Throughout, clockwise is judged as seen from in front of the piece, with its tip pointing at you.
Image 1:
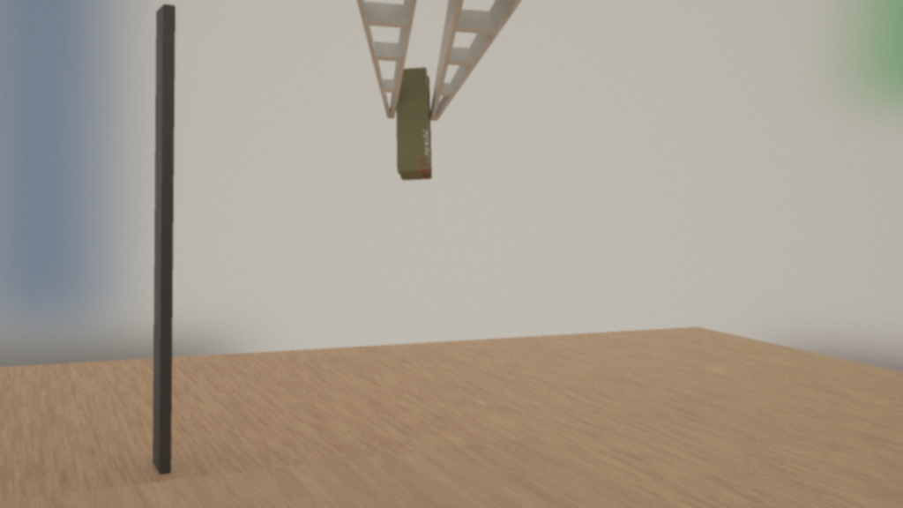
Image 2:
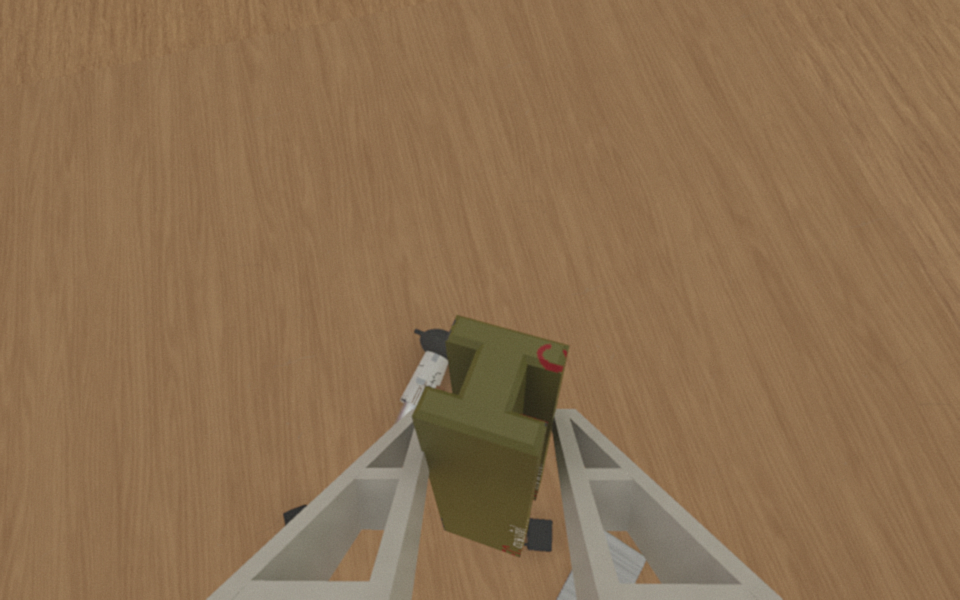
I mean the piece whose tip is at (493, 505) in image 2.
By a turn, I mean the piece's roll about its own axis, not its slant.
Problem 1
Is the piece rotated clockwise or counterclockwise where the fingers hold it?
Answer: Counterclockwise
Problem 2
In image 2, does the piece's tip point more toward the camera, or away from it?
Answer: Away
